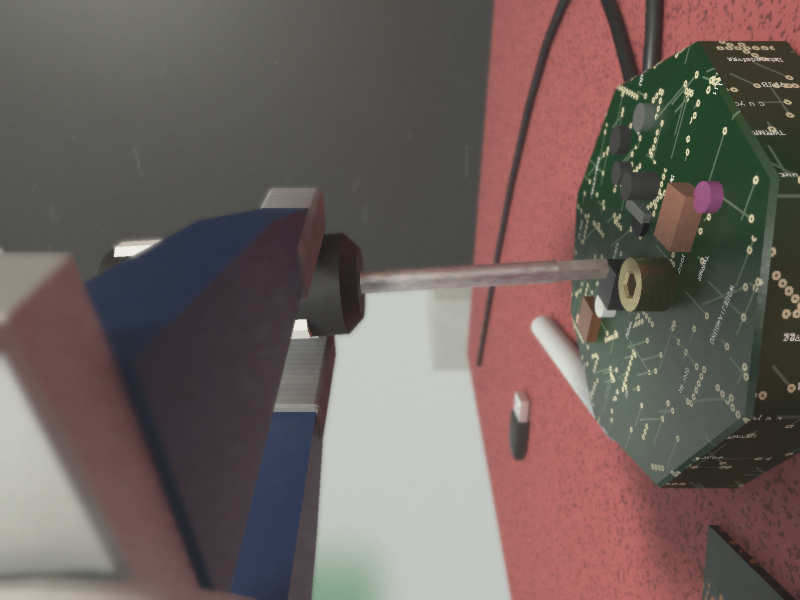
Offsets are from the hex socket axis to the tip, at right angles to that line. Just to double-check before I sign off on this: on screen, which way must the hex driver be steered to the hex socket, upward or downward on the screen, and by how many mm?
Downward, 3 mm
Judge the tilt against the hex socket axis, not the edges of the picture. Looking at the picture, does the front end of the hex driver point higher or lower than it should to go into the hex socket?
higher
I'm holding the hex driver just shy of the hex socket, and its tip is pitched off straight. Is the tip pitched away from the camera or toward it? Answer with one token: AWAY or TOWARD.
TOWARD
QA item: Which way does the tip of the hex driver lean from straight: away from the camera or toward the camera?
The tip leans 2° toward the camera.
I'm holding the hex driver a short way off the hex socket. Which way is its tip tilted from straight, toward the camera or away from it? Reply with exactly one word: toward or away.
toward
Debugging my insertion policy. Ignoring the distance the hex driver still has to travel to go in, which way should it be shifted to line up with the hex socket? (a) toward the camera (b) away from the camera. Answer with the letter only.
a
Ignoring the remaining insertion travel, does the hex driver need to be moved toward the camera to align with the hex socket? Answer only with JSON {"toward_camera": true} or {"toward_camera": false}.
{"toward_camera": true}
